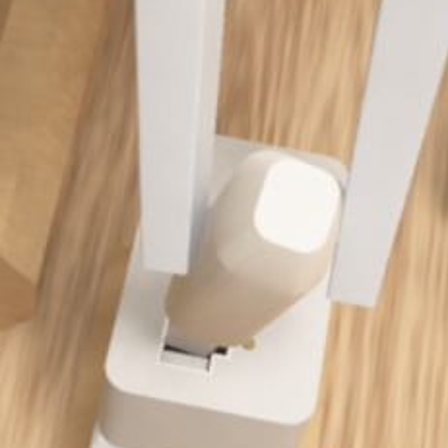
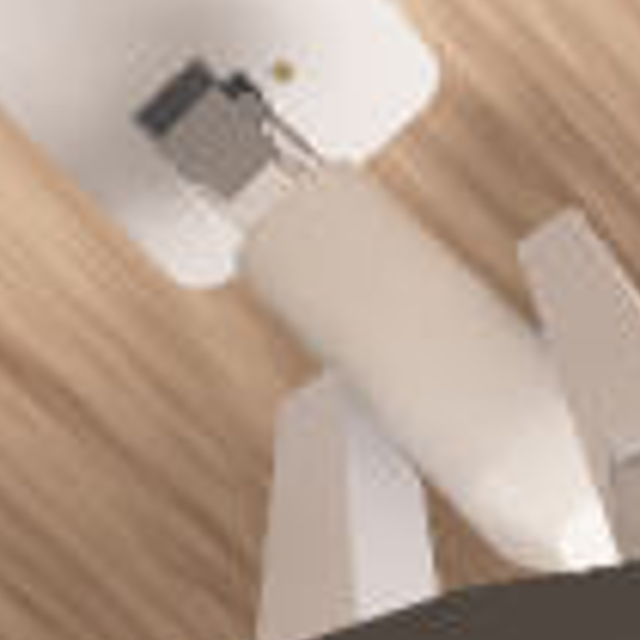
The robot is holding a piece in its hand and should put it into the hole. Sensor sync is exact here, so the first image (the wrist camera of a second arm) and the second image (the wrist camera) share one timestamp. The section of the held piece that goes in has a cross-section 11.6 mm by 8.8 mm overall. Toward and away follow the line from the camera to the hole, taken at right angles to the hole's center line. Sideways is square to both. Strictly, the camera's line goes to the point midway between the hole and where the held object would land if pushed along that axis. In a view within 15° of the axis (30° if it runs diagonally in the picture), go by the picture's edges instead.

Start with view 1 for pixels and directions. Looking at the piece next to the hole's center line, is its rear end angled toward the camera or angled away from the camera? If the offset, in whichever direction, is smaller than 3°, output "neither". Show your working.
Tip at (195, 313)
50 mm back along its center line: (290, 212)
If it were straight, that would be at (253, 50)
The difference has a component of 125.1 px toward the camera
At about 6.96 px/mm, that's 125.1 / 6.96 = 18.0 mm
Its rear end leans asin(18.0 / 50) = 21° that way, so its tip points away from the camera
=> Toward
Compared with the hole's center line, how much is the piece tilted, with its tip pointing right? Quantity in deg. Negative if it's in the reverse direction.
-9
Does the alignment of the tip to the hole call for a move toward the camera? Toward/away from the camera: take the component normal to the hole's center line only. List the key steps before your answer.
View 1: tip at (195, 313), hole at (191, 333)
View 2: tip at (213, 147), hole at (209, 135)
Let g be the gap along the axis, d the offset away from view 1's camera, and s the offset to the right in view 1
s ≈ 0.0 mm
In view 1 it looks 2.9 mm out along the axis: 0.57 g + 0.82 d = 2.9
In view 2 it looks 1.1 mm out along the axis: 0.45 g - 0.87 d - 0.2 s = 1.1
Solving: g = 4.0 mm, d = 0.8 mm
=> Yes
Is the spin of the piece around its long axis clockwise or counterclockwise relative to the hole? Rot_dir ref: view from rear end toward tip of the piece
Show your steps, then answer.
Across its tip, its midline runs from (167, 303) to (223, 323)
Matched to the hole, that would run from (166, 305) to (224, 321)
So it's rolled about 5° clockwise
=> Clockwise
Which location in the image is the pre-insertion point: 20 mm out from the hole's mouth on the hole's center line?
(209, 248)
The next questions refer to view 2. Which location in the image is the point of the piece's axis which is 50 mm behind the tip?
(586, 504)
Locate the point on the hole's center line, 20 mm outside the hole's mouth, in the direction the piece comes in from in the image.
(262, 233)
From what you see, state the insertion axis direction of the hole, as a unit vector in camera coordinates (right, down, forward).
[-0.24, -0.30, 0.92]
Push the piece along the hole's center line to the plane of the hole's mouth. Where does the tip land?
(204, 129)
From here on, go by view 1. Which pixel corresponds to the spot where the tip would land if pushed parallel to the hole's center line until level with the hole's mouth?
(192, 328)
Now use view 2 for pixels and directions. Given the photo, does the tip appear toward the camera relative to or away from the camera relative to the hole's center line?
Toward
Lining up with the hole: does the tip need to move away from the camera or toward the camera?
Away
